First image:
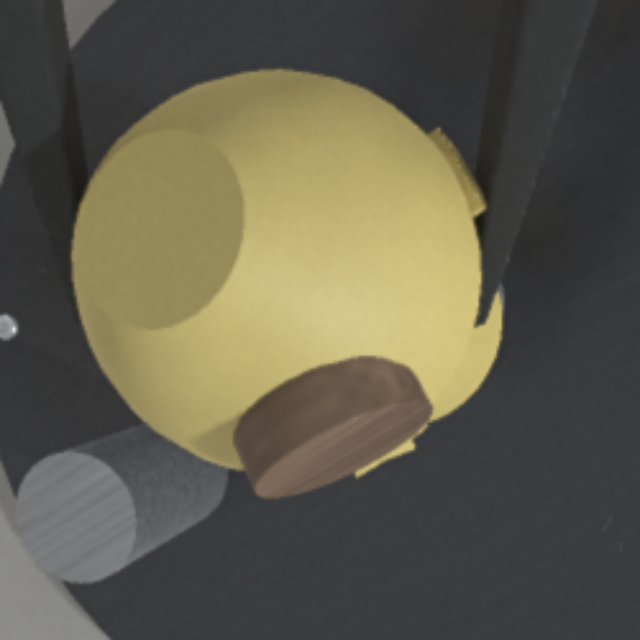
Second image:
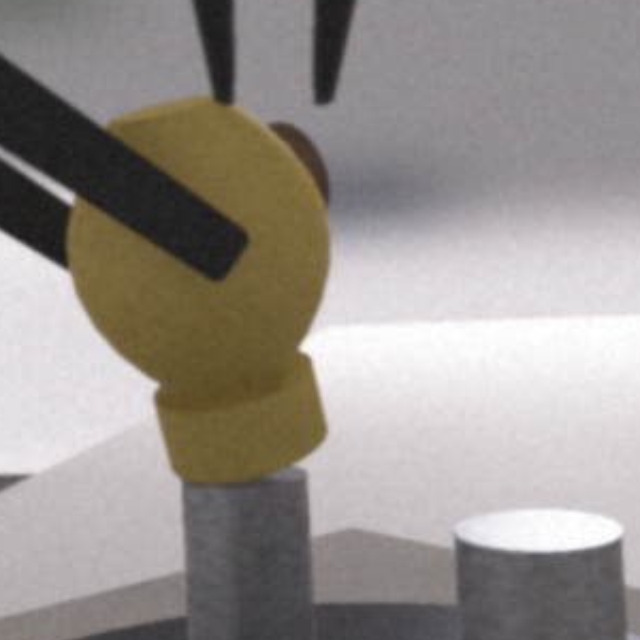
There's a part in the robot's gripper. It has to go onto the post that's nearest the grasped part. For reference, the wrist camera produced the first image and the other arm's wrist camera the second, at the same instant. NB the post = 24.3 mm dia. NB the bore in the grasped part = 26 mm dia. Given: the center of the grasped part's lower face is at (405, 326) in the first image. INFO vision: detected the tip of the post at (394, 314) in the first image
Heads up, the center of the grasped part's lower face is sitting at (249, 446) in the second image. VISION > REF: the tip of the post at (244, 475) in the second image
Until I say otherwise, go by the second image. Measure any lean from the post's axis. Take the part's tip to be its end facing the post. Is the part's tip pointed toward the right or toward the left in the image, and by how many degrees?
Toward the right, 10°
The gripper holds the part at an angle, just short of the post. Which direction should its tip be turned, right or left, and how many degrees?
Left, 10 degrees
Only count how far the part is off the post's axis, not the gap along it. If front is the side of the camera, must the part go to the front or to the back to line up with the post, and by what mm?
To the front, 2.8 mm.
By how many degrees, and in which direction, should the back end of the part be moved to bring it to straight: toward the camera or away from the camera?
13°, away from the camera
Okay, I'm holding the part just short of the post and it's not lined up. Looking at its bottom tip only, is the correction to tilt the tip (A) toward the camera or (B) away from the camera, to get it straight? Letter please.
A
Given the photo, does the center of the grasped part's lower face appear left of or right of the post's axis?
right
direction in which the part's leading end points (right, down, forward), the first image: [0.48, 0.06, 0.88]
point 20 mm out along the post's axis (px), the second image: (239, 370)
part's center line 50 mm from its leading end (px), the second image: (188, 199)
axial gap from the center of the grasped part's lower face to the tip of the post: 4.9 mm
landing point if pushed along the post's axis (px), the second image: (250, 472)
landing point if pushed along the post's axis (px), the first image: (410, 324)
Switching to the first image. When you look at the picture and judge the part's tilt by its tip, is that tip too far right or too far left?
The tip is too far right.
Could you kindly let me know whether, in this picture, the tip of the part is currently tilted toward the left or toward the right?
The tip is tilted toward the right.
